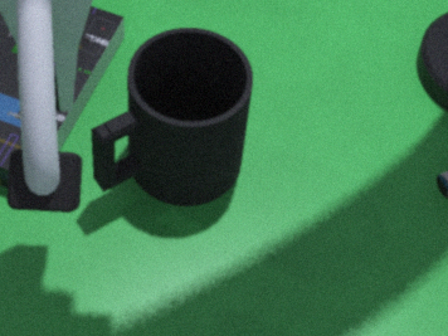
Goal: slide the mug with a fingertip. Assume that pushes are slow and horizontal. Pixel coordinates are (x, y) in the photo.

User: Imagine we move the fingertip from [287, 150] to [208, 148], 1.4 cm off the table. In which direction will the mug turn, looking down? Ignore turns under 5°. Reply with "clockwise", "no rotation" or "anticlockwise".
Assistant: no rotation
